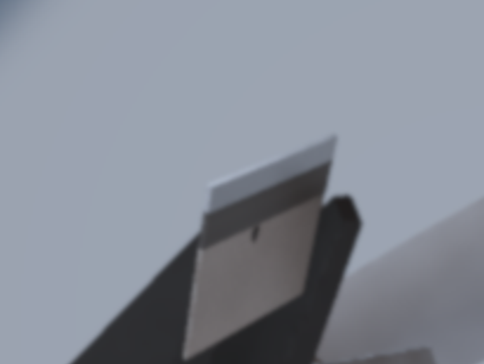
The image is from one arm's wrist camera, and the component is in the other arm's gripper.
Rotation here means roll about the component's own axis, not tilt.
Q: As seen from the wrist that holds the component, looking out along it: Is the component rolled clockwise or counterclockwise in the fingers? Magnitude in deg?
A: 26 degrees clockwise
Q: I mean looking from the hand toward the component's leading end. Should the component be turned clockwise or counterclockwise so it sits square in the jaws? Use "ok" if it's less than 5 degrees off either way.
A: counterclockwise
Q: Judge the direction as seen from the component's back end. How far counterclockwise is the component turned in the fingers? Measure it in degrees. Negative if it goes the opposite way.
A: -26
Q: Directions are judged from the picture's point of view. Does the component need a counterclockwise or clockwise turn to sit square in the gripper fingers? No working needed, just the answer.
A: clockwise
